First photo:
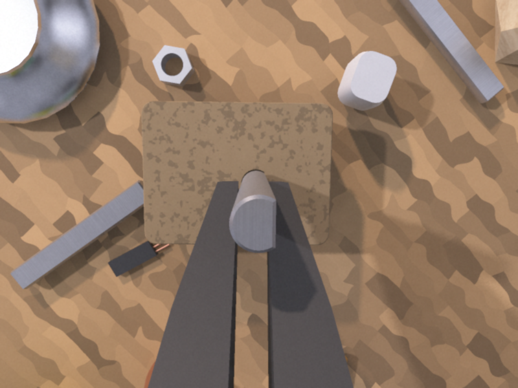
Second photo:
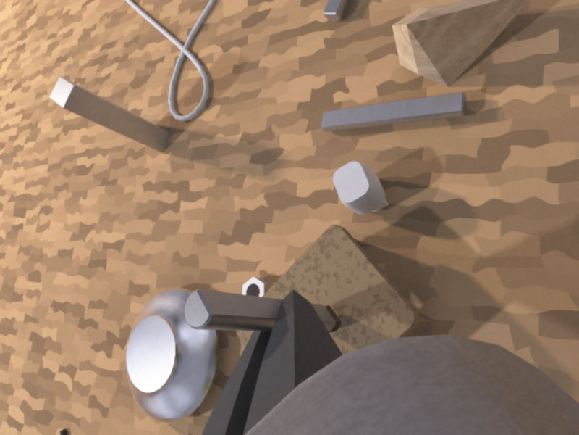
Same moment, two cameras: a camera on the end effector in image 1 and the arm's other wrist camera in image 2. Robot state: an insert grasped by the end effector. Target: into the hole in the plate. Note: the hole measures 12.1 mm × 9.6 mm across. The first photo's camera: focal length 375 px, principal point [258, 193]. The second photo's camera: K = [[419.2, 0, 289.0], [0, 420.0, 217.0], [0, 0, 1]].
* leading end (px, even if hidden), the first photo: [256, 185]
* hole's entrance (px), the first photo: [255, 184]
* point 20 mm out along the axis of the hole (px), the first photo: [256, 189]
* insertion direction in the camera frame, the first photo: [-0.02, -0.12, 0.99]
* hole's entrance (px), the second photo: [330, 318]
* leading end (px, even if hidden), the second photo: [325, 318]
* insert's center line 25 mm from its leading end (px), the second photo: [295, 316]
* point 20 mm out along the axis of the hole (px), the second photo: [307, 316]
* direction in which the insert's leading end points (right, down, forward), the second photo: [0.54, 0.23, 0.81]
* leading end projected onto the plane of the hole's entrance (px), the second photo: [330, 318]
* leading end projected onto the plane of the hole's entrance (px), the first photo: [255, 184]

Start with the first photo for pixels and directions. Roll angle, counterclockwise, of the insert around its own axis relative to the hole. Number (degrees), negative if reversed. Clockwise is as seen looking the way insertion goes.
0

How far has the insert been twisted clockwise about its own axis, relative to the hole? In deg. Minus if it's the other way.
0

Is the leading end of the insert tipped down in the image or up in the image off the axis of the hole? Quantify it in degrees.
0°

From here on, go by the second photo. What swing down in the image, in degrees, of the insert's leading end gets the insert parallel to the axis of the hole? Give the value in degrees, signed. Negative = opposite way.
0

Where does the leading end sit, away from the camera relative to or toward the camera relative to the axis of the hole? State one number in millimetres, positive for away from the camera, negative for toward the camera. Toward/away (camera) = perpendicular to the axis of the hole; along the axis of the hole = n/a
0
